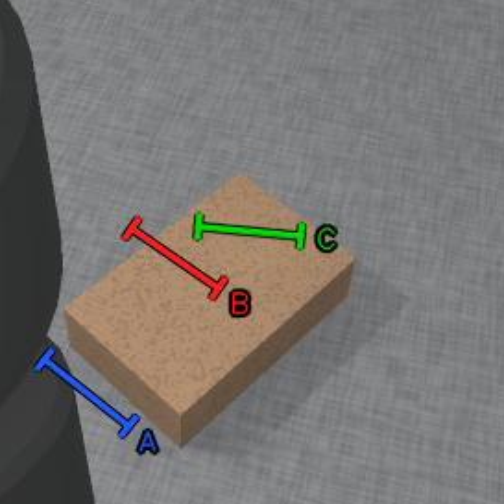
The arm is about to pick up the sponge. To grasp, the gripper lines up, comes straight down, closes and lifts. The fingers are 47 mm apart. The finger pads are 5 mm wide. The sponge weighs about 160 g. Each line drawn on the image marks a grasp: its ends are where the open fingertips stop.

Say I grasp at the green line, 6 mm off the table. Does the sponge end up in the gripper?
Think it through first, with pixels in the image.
Open fingertips: [198, 226] and [300, 236]
Way in: clear.
The fingers overlap it by 23 mm from their tips.
They meet a corner or a slope.
That's too steep for friction to hold.
Answer: No
